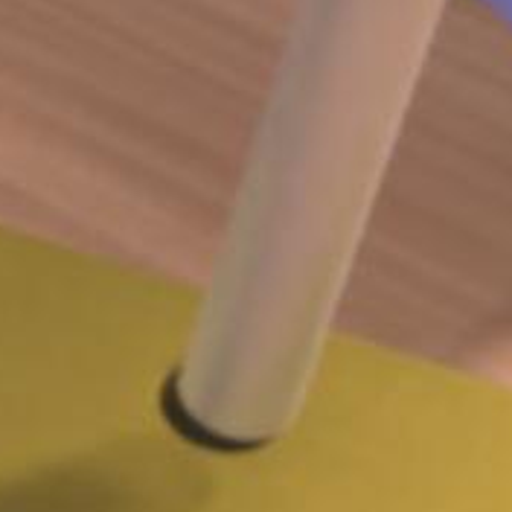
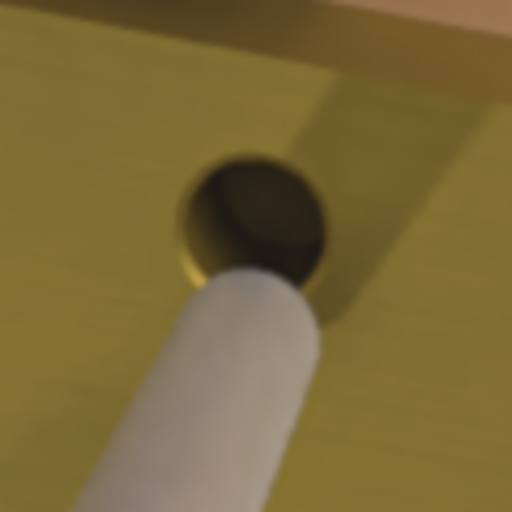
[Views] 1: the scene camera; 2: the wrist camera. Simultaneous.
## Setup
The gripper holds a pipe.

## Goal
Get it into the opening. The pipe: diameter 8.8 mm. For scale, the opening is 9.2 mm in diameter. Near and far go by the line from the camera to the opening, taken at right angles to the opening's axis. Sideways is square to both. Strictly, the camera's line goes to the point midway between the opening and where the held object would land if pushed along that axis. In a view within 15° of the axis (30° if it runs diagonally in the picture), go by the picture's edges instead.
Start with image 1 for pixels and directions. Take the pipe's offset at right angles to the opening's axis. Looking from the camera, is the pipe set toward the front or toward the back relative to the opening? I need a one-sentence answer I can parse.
It is set toward the front.

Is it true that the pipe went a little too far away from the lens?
No

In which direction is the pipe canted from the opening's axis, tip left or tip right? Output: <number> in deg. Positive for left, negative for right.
+1

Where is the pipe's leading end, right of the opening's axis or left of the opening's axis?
Right

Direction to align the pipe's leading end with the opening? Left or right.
Left
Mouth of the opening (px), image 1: (218, 402)
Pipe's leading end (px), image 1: (238, 393)
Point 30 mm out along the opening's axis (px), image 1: (300, 127)
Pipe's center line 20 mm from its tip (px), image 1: (299, 210)
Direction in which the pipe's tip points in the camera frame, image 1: [-0.06, 0.73, 0.69]
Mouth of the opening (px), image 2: (253, 233)
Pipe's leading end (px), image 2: (248, 340)
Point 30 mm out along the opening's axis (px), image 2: (182, 348)
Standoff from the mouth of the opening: 7.1 mm
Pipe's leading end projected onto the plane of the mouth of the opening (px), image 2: (263, 314)
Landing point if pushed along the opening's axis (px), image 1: (219, 454)

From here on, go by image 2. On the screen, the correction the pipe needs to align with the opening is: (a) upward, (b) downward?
(a) upward

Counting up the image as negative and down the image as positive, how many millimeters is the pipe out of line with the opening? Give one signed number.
+5.2 mm

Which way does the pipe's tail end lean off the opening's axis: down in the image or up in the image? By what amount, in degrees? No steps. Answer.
0°

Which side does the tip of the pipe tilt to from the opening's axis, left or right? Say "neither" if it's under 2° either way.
neither

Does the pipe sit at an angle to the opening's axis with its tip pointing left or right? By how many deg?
1° left
